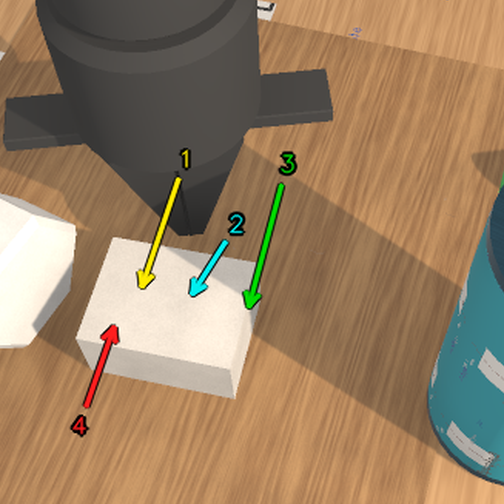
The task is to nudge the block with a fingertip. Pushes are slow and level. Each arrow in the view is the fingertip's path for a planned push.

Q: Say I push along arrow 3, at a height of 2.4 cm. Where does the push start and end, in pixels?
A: From (281, 185) to (249, 306)

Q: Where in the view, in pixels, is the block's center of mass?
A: (173, 317)

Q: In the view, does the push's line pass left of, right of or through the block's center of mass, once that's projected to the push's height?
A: Right of it

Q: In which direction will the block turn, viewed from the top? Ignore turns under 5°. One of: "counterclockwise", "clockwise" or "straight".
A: clockwise
